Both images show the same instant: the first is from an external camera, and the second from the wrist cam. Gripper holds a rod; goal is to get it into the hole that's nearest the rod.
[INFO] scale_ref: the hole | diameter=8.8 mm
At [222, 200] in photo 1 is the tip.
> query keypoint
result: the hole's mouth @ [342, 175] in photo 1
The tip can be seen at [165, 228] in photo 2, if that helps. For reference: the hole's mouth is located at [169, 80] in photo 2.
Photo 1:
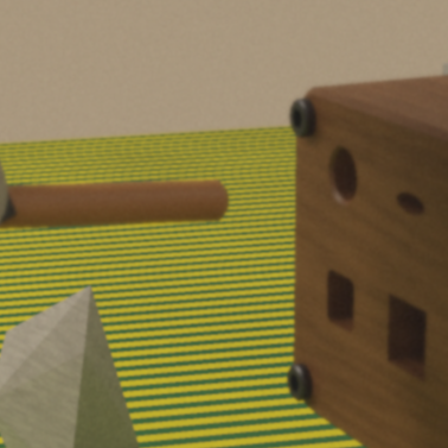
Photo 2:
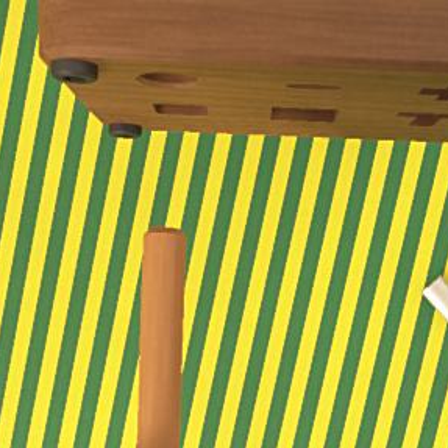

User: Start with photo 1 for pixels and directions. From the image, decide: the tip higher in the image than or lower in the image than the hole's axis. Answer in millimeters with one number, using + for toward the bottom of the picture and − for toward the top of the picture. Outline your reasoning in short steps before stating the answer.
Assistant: Tip at [222, 200], hole at [342, 175]
Gap along the axis ≈ 22.0 mm
Pushed straight in, it lands at [341, 186]
Its miss has a component of 10.7 px toward the bottom of the picture
Scale that way ≈ 6.01 px/mm
Offset = 10.7 / 6.01 = 1.8 mm
Answer: 1.8
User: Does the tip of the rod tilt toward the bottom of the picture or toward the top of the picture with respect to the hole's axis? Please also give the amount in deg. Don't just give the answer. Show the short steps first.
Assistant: Tip at [222, 200]
30 mm back along its center line: [49, 205]
If it were straight, that would be at [49, 220]
The difference has a component of 14.4 px toward the top of the picture
At about 6.43 px/mm, that's 14.4 / 6.43 = 2.2 mm
Its tail end leans asin(2.2 / 30) = 4° that way, so its tip points toward the bottom of the picture
Answer: Down, 4°
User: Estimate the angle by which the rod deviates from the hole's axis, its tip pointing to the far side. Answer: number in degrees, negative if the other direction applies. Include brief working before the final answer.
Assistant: If it were straight, the rod would be seen about 66° from end-on
It's seen about 64° from end-on
Its tail end leans 66 - 64 = 2° to the near side, so its tip points to the far side
Answer: 2
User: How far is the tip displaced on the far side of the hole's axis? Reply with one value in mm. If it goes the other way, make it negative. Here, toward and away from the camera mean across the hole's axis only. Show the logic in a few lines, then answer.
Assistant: Photo 1: tip at [222, 200], hole at [342, 175]
Photo 2: tip at [165, 228], hole at [169, 80]
Let g be the gap along the axis, d the offset away from photo 1's camera, and s the offset downward in photo 1
s ≈ 1.8 mm
In photo 1 it looks 19.7 mm out along the axis: 0.88 g + 0.47 d = 19.7
In photo 2 it looks 0.0 mm across the axis (right is positive): -0.93 d + 0.36 s = 0.0
Solving: g = 22.0 mm, d = 0.7 mm
Answer: 0.7
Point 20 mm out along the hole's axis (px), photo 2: [165, 215]
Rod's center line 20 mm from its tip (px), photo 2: [161, 356]
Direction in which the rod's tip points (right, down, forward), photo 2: [0.04, -1.00, -0.04]
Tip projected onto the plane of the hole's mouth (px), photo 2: [168, 83]
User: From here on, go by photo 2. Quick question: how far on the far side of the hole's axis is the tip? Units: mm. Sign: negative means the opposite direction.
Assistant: 1.9
